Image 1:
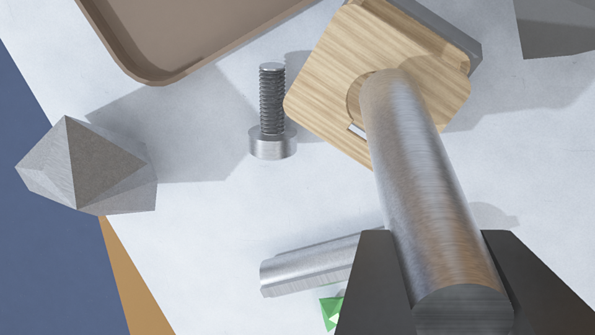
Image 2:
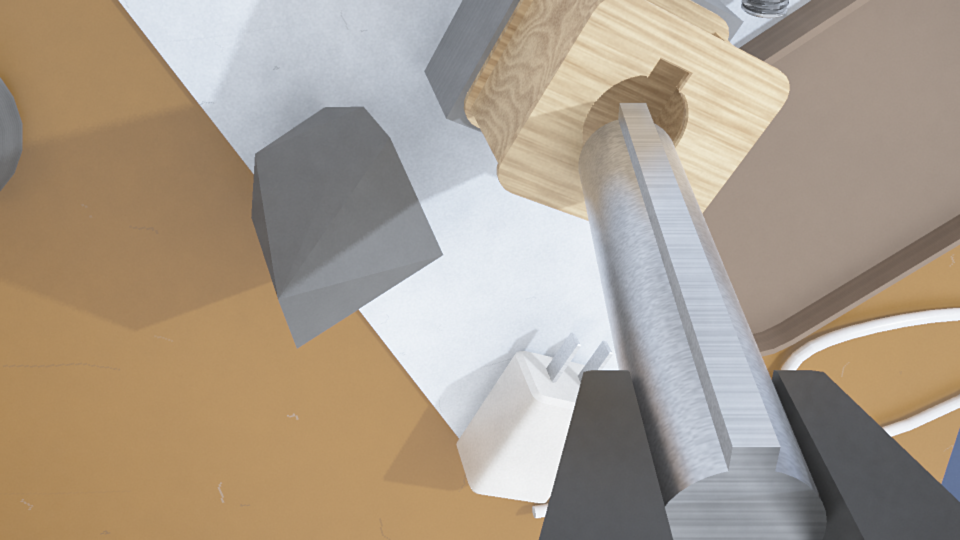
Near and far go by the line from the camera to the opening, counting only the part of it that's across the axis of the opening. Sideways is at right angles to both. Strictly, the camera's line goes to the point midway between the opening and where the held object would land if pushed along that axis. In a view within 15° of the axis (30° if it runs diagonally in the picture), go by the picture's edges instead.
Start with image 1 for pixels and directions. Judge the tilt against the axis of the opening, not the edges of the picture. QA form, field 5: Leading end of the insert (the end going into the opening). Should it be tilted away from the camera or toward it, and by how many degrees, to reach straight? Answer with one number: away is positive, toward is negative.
2°
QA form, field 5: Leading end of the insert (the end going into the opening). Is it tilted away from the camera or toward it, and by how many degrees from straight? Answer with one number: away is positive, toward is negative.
-2°
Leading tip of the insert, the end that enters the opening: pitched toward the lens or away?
Toward the lens
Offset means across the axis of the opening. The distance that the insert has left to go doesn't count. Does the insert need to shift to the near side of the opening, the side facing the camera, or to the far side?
far
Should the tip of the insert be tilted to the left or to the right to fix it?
The tip should be tilted to the right.
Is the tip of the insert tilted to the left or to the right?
The tip is tilted to the left.
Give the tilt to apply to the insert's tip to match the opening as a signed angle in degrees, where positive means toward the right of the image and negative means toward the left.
+16°
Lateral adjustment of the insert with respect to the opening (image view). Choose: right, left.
Left
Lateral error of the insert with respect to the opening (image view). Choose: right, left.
Right
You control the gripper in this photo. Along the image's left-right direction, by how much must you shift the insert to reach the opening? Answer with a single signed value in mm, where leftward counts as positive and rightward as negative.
+2 mm
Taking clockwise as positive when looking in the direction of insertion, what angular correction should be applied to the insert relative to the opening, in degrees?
29°
